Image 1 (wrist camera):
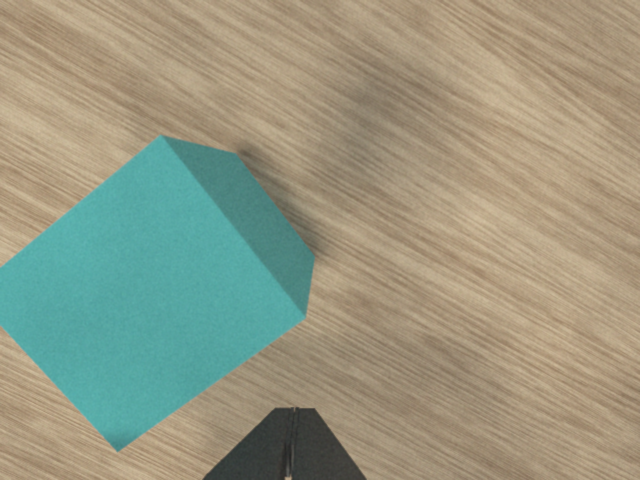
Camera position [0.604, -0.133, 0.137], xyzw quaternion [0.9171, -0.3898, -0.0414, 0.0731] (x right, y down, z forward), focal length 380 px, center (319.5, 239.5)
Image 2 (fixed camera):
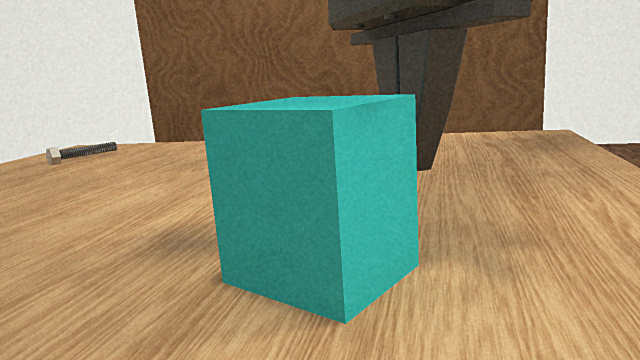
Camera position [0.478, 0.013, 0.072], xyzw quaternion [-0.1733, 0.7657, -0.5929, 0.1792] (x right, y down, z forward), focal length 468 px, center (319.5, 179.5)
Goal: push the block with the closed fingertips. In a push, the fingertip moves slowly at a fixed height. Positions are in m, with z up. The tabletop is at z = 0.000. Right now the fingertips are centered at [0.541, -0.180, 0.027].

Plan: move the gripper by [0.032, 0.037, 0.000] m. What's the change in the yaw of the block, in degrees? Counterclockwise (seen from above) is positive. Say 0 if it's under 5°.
12
